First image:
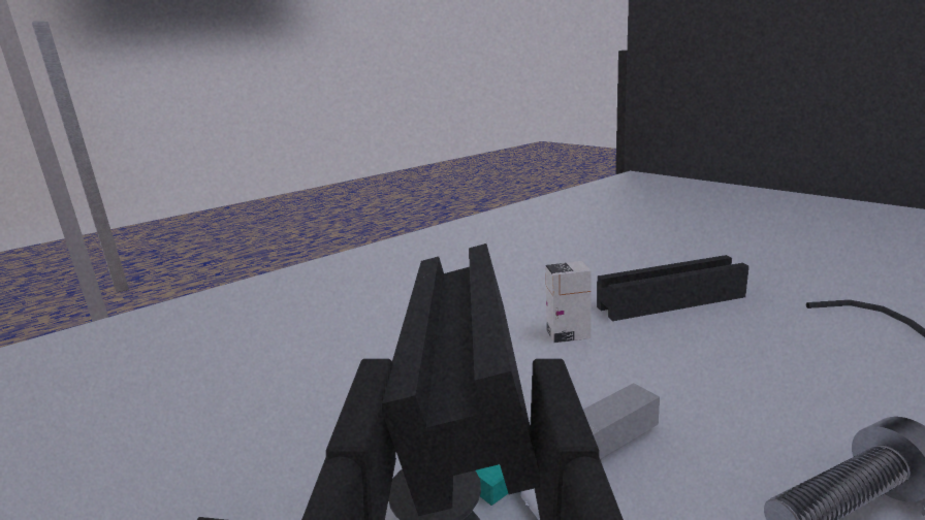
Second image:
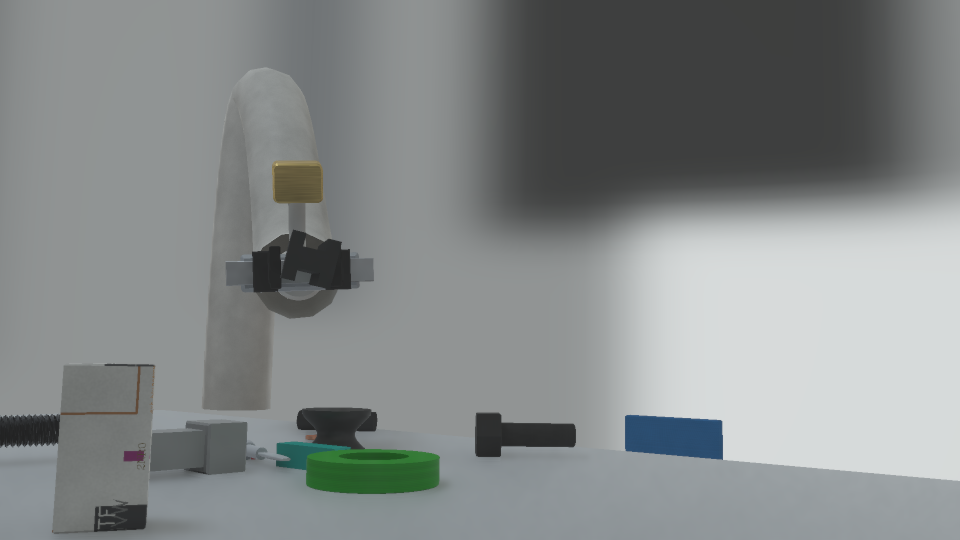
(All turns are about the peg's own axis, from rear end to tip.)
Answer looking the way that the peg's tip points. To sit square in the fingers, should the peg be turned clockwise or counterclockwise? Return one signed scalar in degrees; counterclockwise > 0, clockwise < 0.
-16
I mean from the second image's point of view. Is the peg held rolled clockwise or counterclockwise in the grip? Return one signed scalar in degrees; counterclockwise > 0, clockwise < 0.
-16
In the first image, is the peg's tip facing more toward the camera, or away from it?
away
